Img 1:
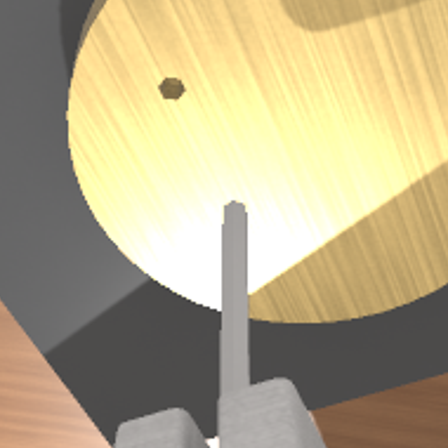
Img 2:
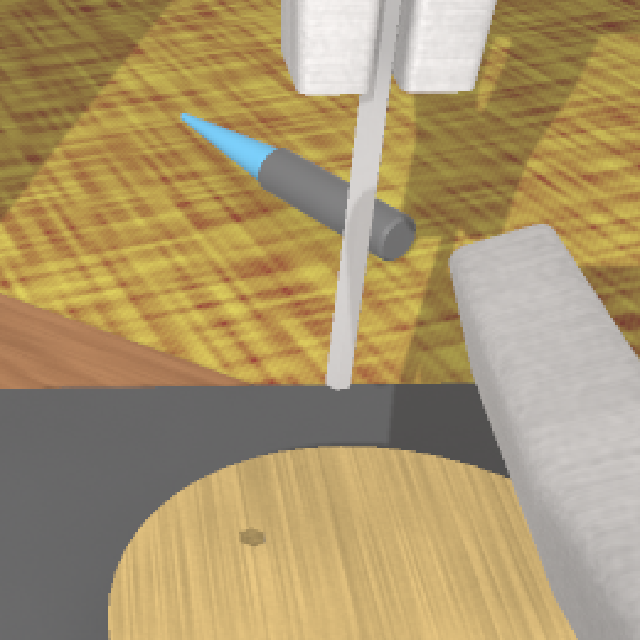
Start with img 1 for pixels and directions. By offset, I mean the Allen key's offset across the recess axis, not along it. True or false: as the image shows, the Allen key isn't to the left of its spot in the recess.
True
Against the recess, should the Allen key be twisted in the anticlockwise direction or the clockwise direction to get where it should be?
anticlockwise
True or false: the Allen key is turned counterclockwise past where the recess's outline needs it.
False
